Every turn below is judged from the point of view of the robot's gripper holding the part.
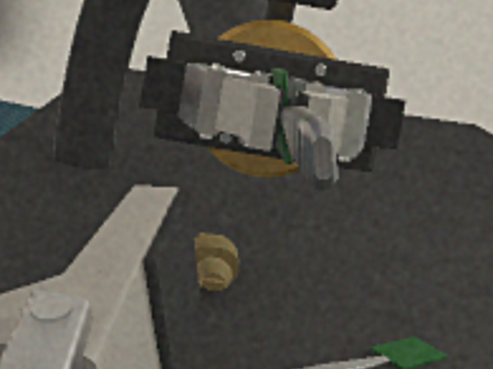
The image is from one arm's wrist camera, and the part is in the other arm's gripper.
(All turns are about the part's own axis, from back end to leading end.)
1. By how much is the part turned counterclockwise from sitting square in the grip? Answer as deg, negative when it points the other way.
-14

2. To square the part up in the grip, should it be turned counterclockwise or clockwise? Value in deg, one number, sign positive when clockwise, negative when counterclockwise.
-14
